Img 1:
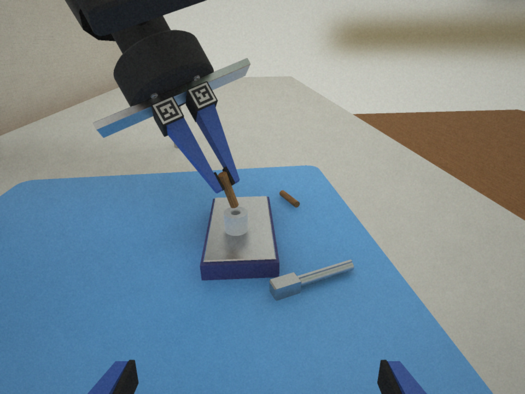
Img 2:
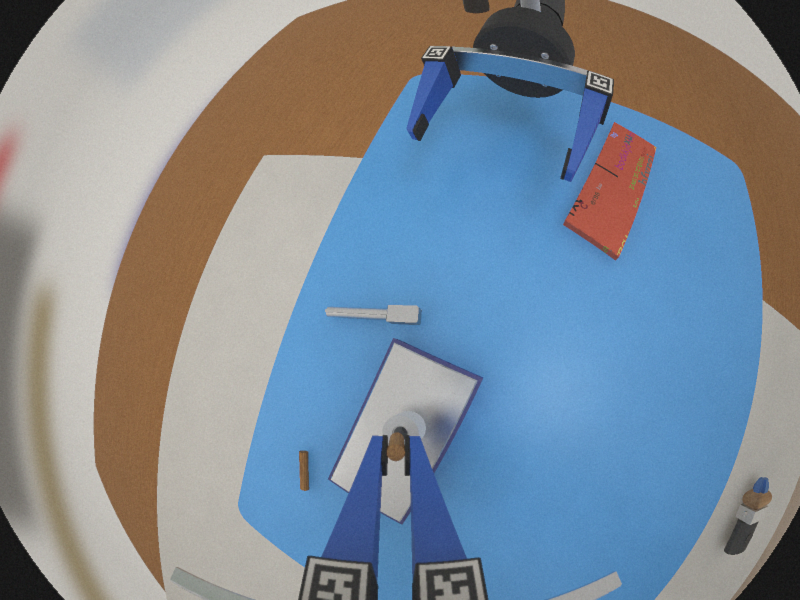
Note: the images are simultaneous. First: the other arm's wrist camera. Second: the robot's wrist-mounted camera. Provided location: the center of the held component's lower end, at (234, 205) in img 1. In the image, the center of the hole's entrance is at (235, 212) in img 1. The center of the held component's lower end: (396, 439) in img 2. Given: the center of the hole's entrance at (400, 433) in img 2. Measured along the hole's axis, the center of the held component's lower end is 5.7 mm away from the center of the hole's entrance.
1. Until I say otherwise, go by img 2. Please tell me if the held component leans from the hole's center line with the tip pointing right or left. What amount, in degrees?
Left, 17 degrees
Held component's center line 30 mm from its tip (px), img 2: (395, 451)
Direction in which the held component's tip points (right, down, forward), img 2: [0.00, 0.31, 0.95]
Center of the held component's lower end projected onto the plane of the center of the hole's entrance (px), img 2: (400, 436)
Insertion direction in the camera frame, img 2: [0.30, 0.23, 0.93]

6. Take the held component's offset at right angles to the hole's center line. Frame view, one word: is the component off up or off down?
down
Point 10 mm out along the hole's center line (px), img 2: (394, 438)
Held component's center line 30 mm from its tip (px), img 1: (223, 176)
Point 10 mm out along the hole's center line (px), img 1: (235, 201)
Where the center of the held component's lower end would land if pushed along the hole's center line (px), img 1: (234, 211)

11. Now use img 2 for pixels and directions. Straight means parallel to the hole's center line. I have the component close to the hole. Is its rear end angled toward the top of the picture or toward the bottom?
Top
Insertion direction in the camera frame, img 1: [0.01, 0.89, 0.45]
